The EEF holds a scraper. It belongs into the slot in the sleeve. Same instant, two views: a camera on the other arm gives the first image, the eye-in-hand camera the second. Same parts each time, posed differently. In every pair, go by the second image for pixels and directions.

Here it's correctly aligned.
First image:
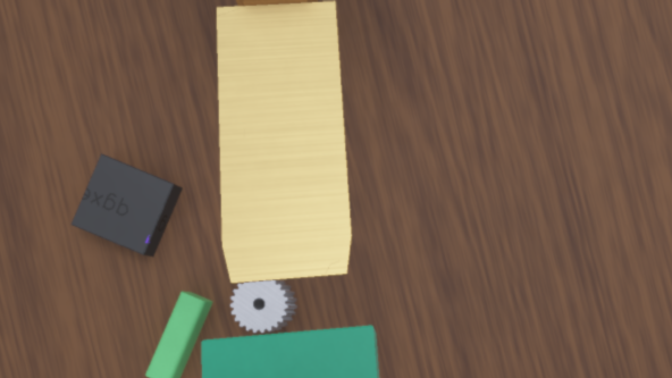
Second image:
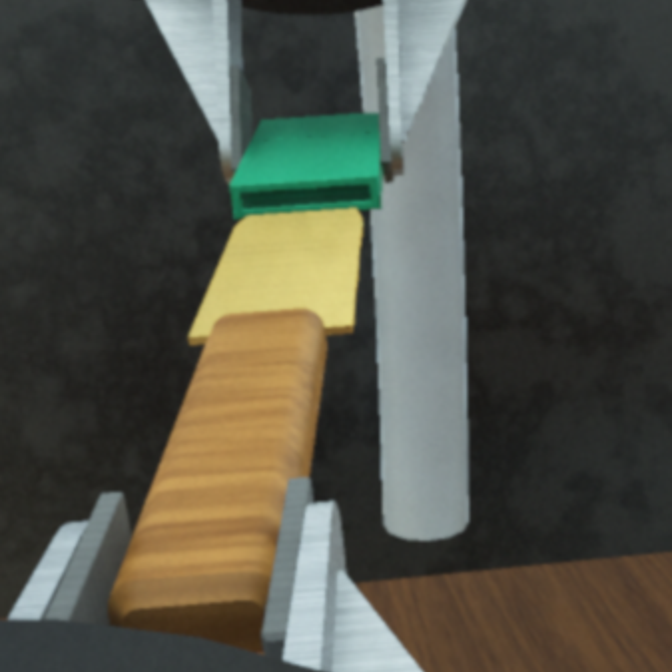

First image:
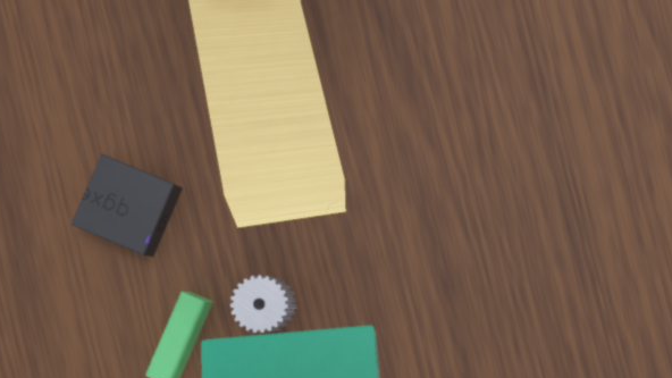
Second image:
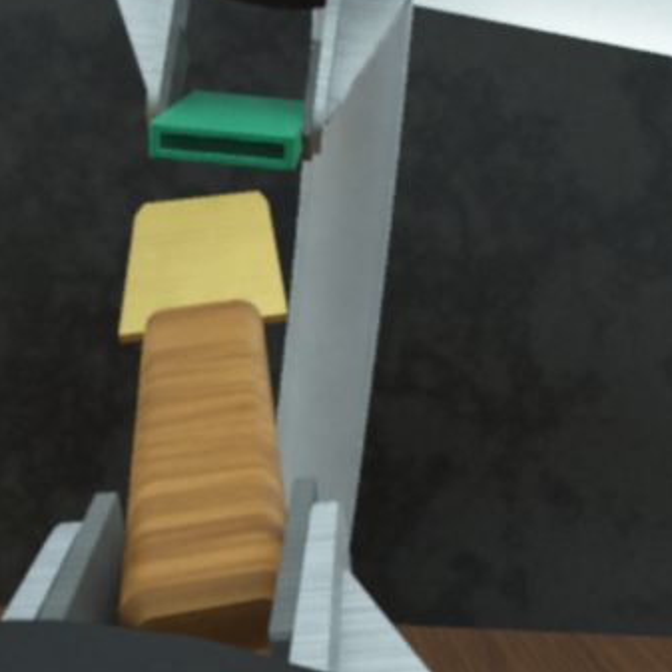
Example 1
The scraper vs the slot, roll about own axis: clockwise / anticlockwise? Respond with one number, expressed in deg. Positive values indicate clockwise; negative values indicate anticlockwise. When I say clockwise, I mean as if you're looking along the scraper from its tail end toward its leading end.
-10
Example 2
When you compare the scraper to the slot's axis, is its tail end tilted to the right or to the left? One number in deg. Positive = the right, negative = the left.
9
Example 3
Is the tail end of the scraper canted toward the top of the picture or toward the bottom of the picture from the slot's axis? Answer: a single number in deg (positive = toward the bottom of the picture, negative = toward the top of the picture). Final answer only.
7
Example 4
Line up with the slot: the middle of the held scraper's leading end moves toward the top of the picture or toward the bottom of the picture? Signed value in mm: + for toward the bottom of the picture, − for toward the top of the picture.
-6.6
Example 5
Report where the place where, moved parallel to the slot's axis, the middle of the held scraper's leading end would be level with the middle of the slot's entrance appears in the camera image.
(220, 175)
